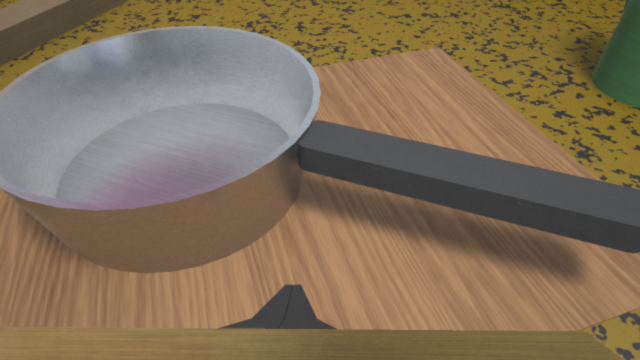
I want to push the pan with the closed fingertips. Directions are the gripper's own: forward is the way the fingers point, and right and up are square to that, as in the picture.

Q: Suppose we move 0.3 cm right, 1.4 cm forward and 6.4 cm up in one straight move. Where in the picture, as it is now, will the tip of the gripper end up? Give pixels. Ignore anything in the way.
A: (302, 117)

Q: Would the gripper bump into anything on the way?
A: No.

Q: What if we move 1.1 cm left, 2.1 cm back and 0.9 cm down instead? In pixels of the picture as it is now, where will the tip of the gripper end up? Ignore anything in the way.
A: (253, 350)

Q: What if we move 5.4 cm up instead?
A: (292, 148)
